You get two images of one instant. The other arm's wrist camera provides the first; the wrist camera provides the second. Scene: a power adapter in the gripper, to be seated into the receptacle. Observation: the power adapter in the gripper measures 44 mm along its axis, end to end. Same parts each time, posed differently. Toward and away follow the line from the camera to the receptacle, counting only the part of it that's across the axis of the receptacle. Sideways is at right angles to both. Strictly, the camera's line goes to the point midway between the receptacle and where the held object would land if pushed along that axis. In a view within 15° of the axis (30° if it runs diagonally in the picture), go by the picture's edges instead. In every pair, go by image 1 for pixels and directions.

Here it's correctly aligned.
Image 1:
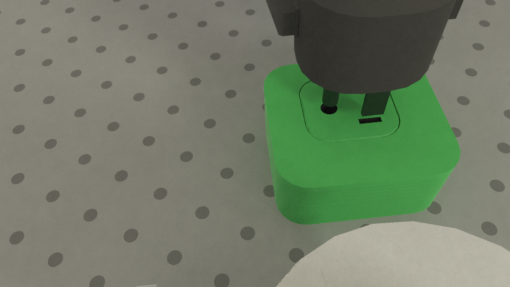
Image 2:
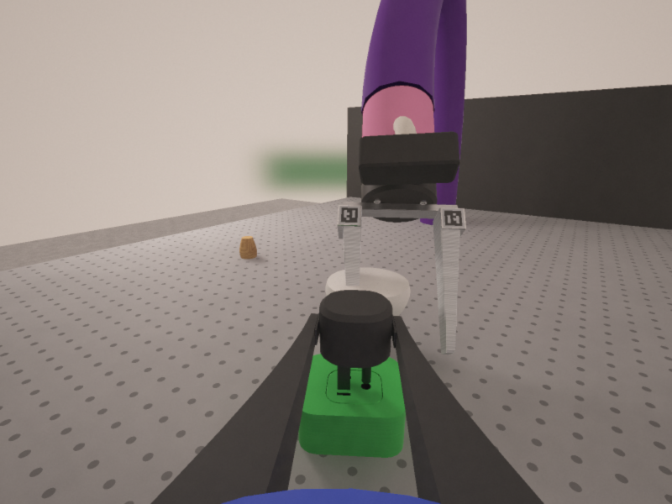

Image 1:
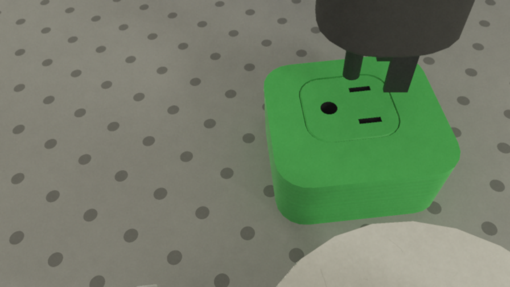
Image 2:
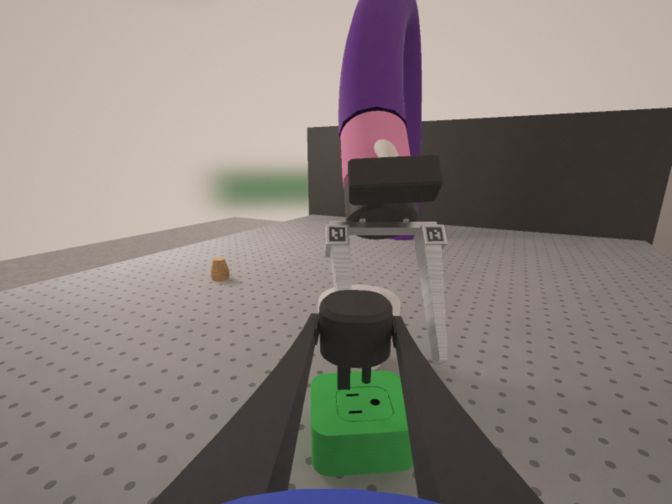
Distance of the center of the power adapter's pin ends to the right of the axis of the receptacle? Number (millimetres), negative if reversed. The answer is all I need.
4.7
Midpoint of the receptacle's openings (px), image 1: [348, 106]
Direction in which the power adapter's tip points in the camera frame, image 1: [0.05, 0.62, 0.78]
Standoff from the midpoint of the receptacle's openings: 12.7 mm

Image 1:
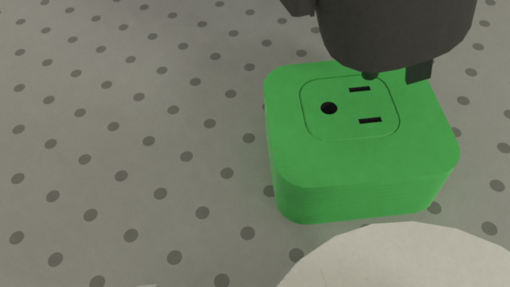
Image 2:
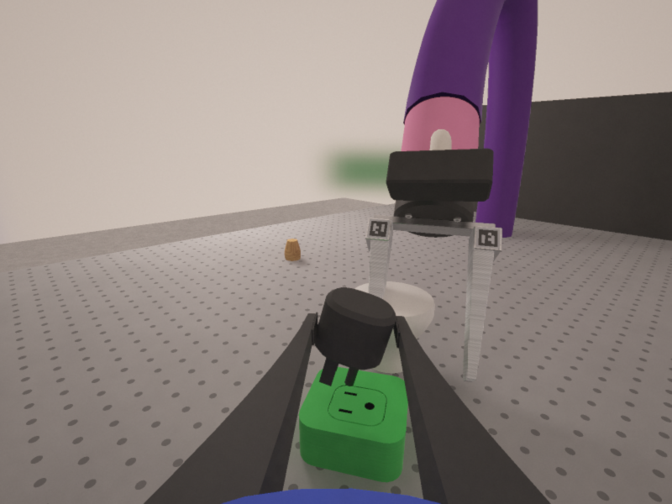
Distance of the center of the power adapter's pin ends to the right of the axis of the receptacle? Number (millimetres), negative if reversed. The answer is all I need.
9.2
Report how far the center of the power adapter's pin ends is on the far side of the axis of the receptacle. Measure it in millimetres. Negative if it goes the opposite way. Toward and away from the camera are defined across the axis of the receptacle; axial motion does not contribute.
5.3
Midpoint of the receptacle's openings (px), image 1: [348, 106]
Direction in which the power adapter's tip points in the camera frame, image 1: [0.28, 0.47, 0.84]
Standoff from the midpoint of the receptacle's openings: 13.2 mm

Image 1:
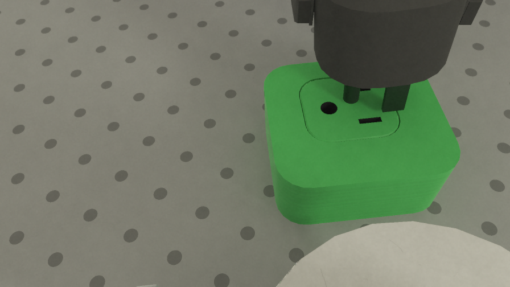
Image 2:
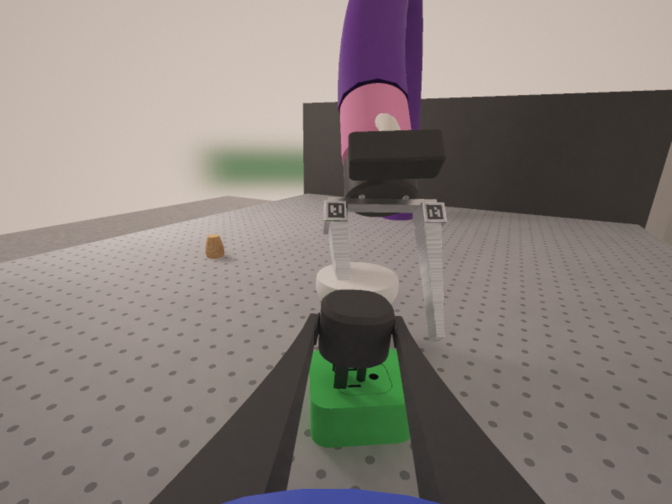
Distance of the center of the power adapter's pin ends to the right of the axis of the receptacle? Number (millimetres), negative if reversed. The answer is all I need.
5.7
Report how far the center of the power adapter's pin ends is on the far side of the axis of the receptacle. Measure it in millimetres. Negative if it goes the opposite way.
4.8
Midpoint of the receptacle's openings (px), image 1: [348, 106]
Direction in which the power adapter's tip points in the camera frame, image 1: [0.11, 0.60, 0.79]
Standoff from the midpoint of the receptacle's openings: 0.7 mm

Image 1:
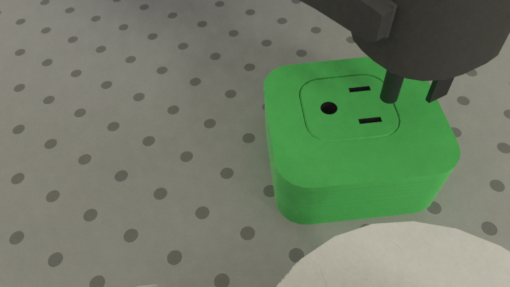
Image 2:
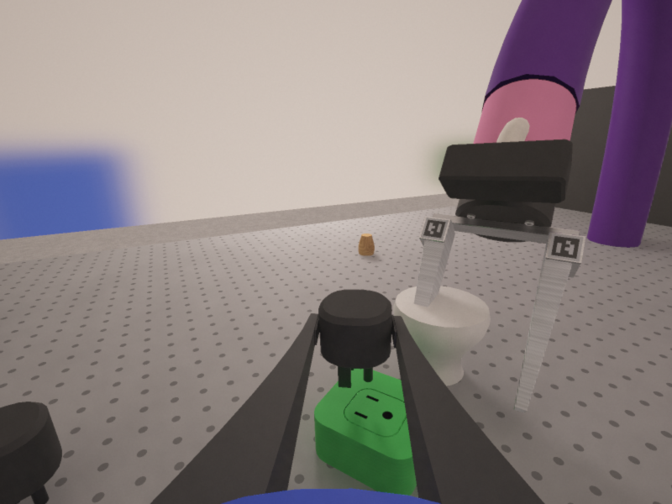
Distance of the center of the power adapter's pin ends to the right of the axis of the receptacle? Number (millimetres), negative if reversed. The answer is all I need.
14.3
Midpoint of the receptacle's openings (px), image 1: [348, 106]
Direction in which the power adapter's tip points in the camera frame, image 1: [0.05, 0.62, 0.78]
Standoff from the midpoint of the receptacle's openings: 9.7 mm
